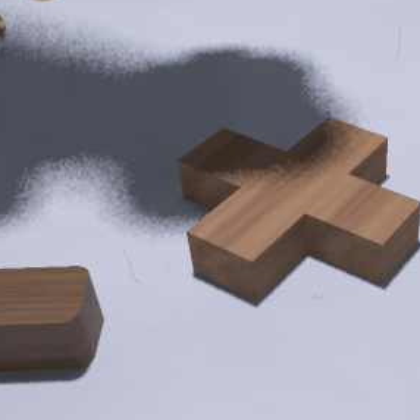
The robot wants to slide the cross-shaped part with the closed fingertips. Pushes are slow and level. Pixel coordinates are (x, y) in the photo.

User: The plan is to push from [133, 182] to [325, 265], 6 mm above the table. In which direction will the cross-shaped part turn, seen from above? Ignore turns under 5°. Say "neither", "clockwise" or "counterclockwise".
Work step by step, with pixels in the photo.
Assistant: In the photo, it goes mostly right.
The center of mass is at [296, 199]. Projected to the push's height, it's at [296, 204].
The push's line passes below the center of mass.
Pushing right, below the center of mass, turns it counterclockwise.
Answer: counterclockwise
